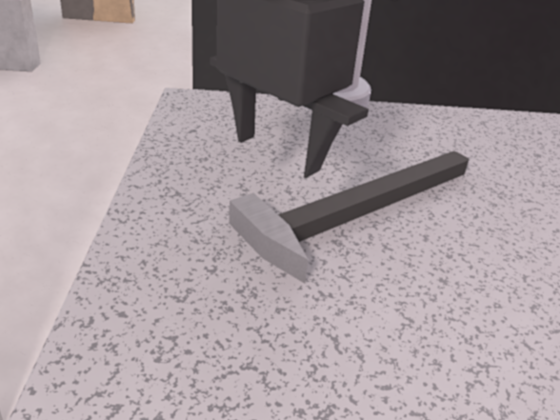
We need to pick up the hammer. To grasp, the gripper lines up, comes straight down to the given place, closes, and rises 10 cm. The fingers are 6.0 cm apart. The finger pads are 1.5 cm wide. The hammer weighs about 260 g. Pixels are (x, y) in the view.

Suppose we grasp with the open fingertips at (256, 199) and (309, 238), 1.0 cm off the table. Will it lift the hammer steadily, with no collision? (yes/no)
yes
